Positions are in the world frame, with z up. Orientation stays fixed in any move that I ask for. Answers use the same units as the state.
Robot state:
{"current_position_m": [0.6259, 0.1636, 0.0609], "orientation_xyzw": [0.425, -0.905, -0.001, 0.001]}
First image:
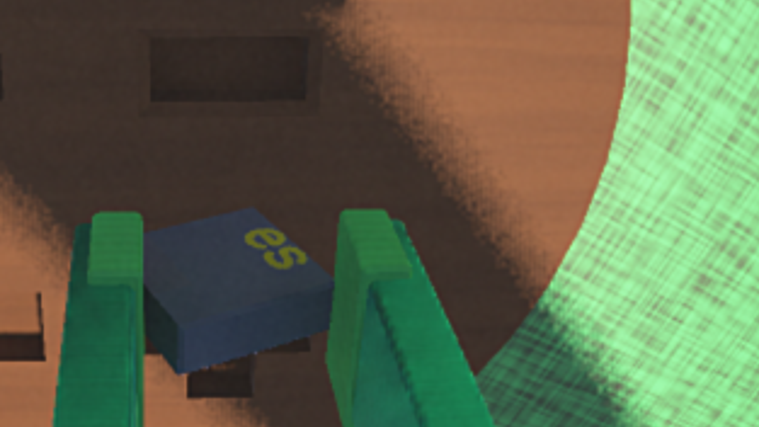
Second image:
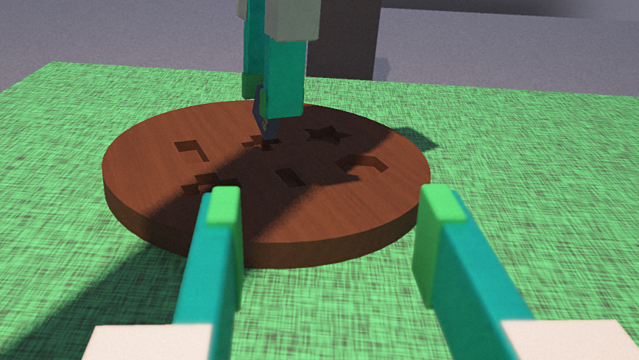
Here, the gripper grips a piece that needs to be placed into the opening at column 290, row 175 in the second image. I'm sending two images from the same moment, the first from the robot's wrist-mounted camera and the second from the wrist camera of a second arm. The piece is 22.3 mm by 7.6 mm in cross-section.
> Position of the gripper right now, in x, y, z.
[0.6259, 0.1636, 0.0609]
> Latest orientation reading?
[0.425, -0.905, -0.001, 0.001]
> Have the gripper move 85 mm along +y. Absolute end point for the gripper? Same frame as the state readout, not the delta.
[0.6259, 0.2486, 0.0609]
